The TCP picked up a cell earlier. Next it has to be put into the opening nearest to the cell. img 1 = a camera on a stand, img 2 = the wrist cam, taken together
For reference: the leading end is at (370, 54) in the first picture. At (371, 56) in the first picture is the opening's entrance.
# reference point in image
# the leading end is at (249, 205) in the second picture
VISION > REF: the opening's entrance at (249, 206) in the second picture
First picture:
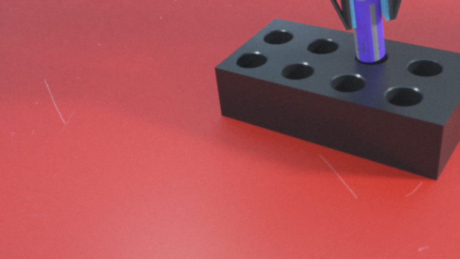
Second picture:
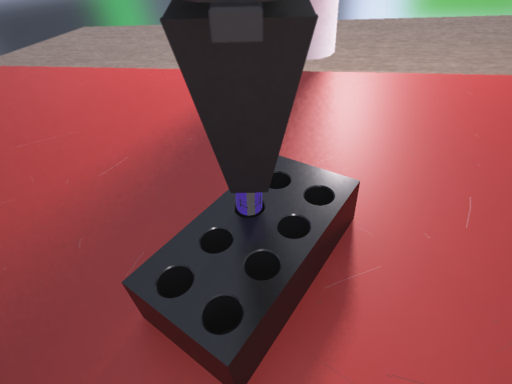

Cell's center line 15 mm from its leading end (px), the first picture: (368, 29)
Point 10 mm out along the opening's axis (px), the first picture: (371, 38)
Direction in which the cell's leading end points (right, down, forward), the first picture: [0.24, 0.74, 0.63]
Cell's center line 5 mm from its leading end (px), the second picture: (249, 199)
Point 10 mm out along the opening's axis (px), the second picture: (247, 192)
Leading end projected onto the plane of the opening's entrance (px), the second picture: (249, 207)
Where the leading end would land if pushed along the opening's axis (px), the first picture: (370, 56)
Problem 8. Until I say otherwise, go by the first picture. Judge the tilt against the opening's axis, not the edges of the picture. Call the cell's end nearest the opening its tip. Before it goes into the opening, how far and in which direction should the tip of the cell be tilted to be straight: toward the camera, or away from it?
6° toward the camera
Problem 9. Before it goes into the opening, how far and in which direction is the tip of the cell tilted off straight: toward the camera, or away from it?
6° away from the camera
